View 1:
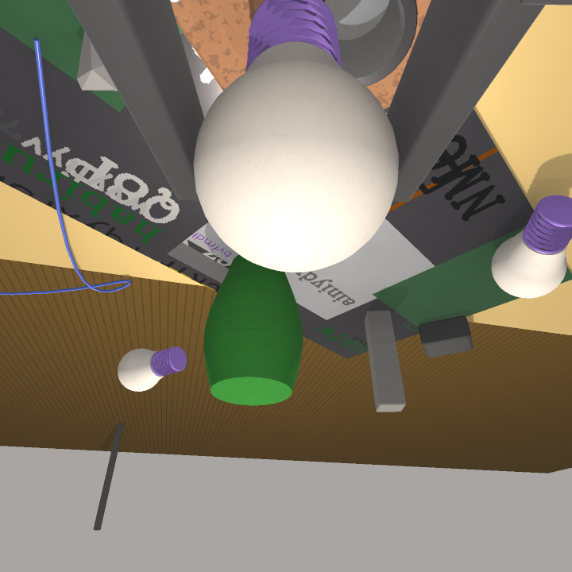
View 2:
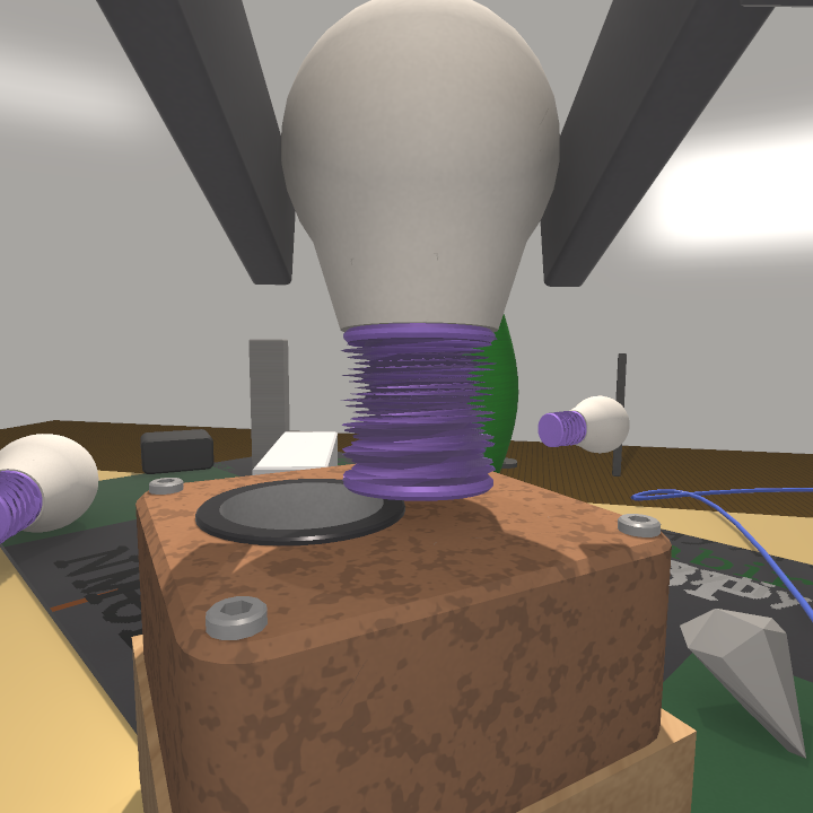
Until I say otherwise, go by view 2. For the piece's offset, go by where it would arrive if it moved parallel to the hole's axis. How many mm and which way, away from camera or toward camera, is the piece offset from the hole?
1.6 mm toward the camera.
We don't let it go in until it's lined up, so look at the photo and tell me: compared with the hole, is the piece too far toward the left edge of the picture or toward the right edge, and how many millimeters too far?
Toward the right edge, 19.2 mm
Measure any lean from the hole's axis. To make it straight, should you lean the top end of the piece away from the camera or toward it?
toward
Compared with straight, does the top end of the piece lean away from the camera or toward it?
away
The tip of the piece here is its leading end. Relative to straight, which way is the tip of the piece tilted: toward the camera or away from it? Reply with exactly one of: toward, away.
toward
